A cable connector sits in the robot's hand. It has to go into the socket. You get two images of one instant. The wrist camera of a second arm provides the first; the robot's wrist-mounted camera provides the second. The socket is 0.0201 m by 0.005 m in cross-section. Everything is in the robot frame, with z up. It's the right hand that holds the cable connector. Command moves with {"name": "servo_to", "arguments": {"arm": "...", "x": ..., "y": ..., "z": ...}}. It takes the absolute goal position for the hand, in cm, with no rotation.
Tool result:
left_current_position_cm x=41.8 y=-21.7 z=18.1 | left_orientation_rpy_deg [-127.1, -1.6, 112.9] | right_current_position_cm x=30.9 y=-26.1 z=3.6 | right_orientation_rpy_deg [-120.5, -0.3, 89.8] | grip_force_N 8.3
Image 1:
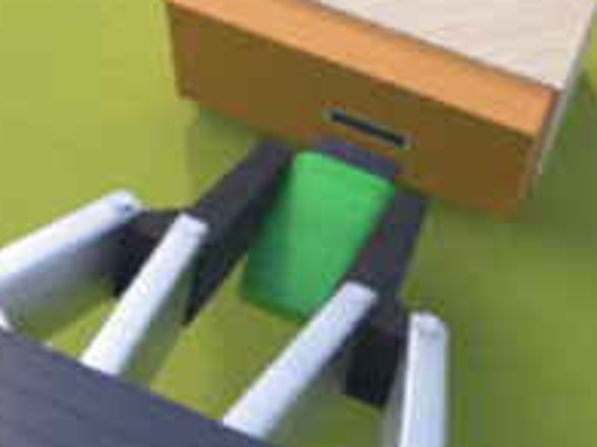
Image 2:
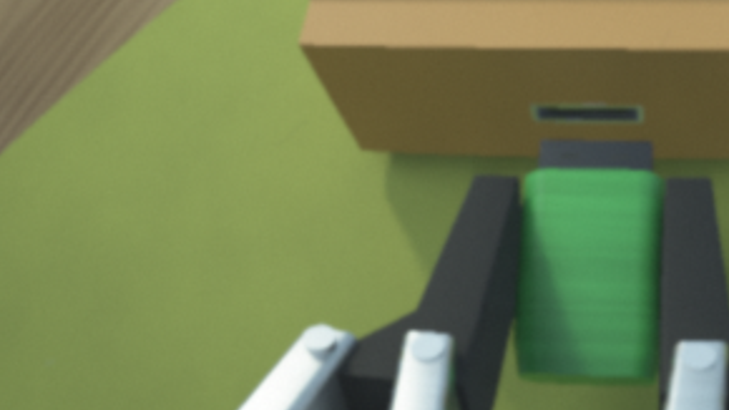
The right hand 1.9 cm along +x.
{"name": "servo_to", "arguments": {"arm": "right", "x": 32.8, "y": -26.1, "z": 3.6}}
